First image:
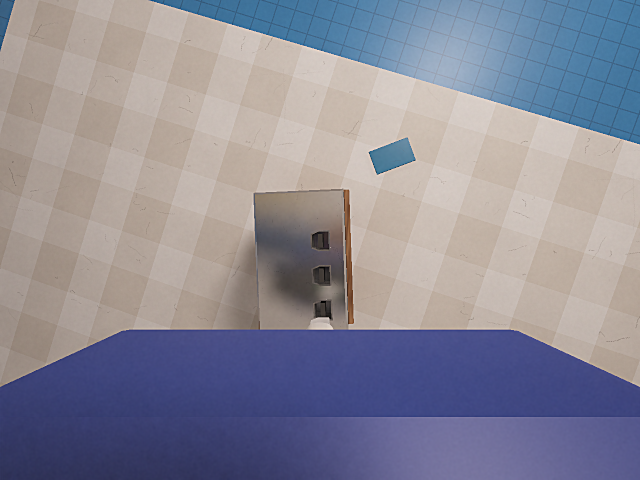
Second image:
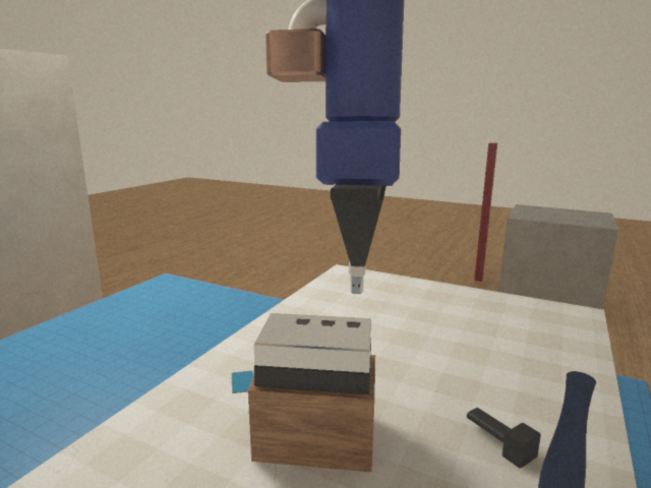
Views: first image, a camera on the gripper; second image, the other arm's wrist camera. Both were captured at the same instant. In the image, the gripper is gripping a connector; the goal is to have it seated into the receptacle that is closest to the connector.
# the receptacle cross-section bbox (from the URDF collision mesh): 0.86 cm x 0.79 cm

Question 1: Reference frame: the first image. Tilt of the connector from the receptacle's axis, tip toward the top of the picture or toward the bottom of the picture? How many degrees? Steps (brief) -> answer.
Tip at (320, 327)
10 mm back along its center line: (320, 334)
If it were straight, that would be at (318, 335)
The difference has a component of 0.3 px toward the top of the picture
At about 2.7 px/mm, that's 0.3 / 2.7 = 0.1 mm
Its rear end leans asin(0.1 / 10) = 1° that way, so its tip points toward the bottom of the picture
So: down, 1°
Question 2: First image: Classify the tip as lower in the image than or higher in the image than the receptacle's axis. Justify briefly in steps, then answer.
Tip at (320, 327), receptacle at (322, 310)
Gap along the axis ≈ 22.4 mm
Pushed straight in, it lands at (322, 313)
Its miss has a component of 3.1 px toward the bottom of the picture
Scale that way ≈ 2.11 px/mm
Offset = 3.1 / 2.11 = 1.5 mm
So: lower
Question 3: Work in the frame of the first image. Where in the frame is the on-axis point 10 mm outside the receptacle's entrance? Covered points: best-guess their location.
(321, 315)
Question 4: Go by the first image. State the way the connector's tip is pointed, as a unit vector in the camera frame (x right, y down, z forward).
[0.00, 0.00, 1.00]
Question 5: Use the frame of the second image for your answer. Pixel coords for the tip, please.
(356, 292)
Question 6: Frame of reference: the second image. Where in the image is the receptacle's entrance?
(353, 324)
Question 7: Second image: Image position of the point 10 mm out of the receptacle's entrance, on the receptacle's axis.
(353, 310)
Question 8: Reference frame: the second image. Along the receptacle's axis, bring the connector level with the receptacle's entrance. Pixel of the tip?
(355, 324)
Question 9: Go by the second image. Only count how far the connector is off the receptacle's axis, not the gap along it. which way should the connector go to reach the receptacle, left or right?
left
